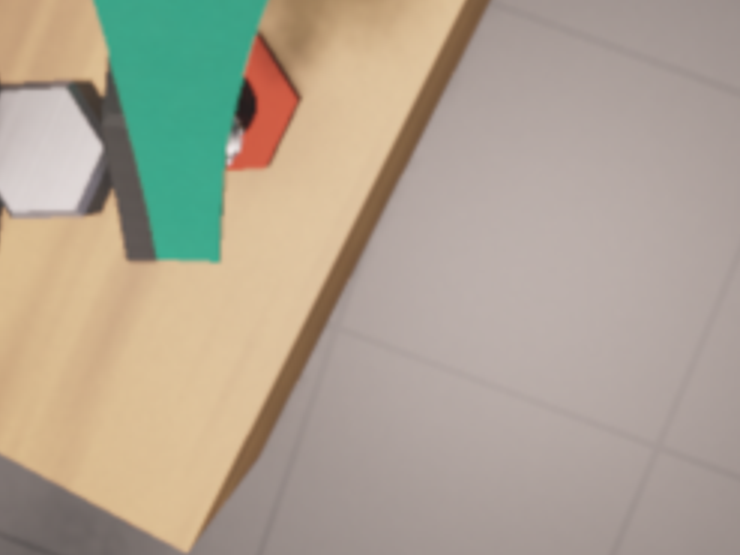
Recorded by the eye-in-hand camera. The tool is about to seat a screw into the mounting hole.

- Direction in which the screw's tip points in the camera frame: [0.21, -0.25, 0.95]
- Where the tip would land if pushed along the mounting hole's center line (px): (277, 107)
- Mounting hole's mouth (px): (222, 103)
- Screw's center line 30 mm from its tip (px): (79, 147)
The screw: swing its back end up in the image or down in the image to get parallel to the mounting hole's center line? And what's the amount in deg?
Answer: Down, 4.4°
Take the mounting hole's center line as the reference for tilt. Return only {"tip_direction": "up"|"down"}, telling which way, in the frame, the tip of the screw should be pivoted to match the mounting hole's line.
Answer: {"tip_direction": "up"}
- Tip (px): (212, 136)
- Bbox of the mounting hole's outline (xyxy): [187, 66, 257, 140]
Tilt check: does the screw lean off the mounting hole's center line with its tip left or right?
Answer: Right
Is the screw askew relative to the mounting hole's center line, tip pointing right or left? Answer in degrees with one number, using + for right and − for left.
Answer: 2.7
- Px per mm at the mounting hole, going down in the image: 11.3
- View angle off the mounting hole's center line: 13.7°
